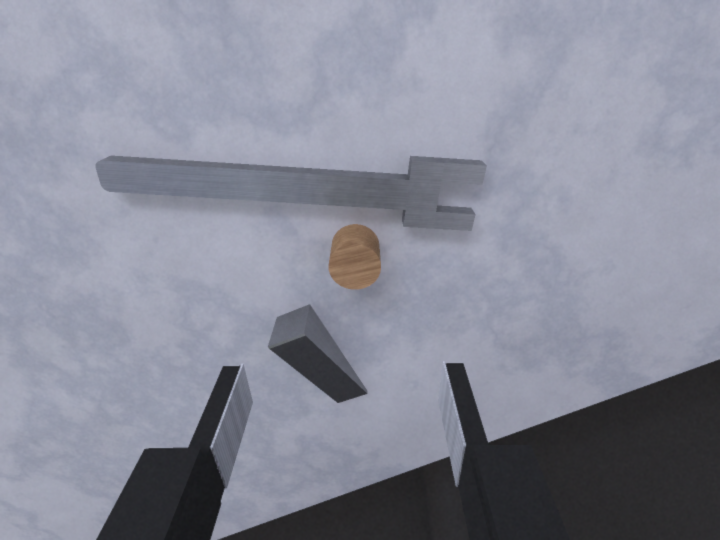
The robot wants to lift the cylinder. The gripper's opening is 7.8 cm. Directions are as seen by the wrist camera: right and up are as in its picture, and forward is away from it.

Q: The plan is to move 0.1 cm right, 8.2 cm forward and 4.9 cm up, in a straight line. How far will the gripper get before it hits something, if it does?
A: All the way
